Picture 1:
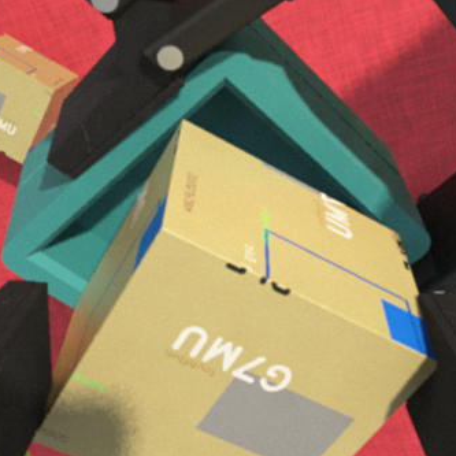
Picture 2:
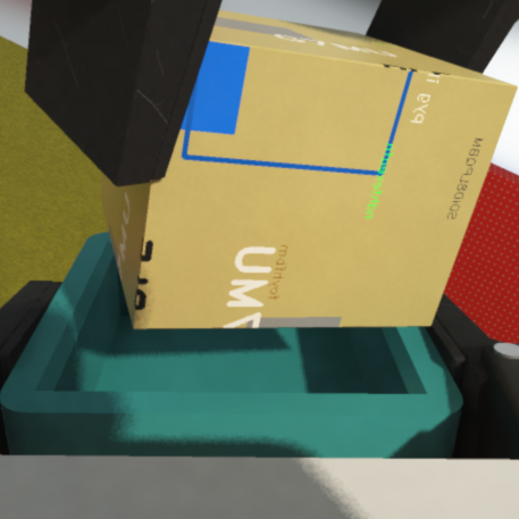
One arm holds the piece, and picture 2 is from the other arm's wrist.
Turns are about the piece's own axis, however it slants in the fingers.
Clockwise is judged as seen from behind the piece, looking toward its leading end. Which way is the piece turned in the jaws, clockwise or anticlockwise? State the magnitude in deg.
Clockwise, 28°
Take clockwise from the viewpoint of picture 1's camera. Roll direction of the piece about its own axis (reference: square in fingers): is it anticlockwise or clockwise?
Clockwise
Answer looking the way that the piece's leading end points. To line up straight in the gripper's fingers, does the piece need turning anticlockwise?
Yes
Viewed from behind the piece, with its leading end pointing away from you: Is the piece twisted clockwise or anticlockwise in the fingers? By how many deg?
Clockwise, 28°
